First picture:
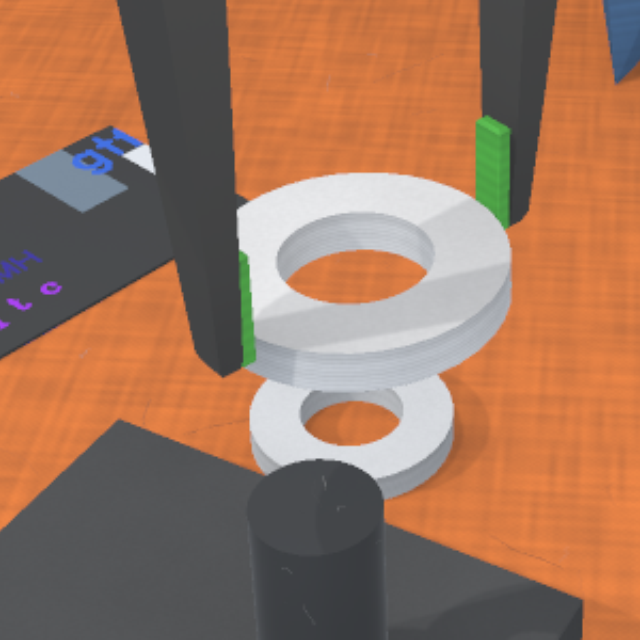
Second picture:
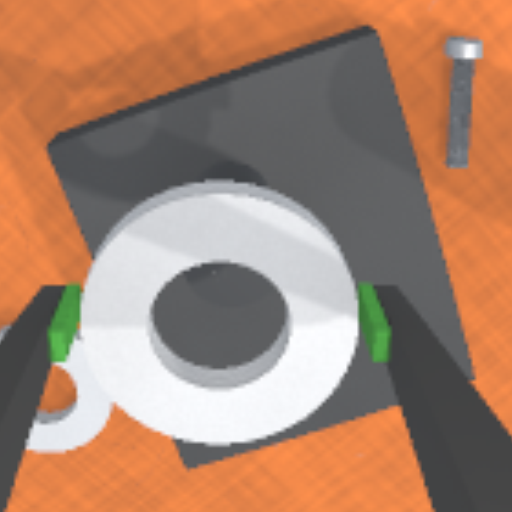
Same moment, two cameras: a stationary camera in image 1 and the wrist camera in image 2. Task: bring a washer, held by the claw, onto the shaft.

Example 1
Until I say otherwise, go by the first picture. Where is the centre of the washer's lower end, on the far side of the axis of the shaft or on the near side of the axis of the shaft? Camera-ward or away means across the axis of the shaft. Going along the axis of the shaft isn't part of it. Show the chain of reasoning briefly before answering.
The first picture: leading end at (358, 294), shaft at (315, 505)
The second picture: leading end at (219, 309), shaft at (232, 261)
Let g be the gap along the axis, d the offset away from the first picture's camera, and s the offset to the right in the first picture
s ≈ 7.0 mm
In the first picture it looks 25.8 mm out along the axis: 0.72 g + 0.69 d - 0.01 s = 25.8
In the second picture it looks -2.2 mm across the axis (right is positive): -0.63 d - 0.77 s = -2.2
Solving: g = 40.8 mm, d = -5.1 mm
Answer: Near side

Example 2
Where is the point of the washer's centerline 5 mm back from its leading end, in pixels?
(356, 262)

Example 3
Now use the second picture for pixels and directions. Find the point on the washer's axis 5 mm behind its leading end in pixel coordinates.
(219, 324)

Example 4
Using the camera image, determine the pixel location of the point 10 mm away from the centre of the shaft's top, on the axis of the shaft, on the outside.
(233, 281)

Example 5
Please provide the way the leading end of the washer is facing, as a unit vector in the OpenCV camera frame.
[-0.01, -0.38, 0.93]

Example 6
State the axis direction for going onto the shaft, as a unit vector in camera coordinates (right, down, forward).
[0.00, -0.35, 0.93]

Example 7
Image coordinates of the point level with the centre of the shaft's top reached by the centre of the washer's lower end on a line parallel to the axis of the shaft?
(219, 220)

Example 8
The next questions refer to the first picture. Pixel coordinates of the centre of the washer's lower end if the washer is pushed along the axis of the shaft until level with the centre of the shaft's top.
(366, 528)
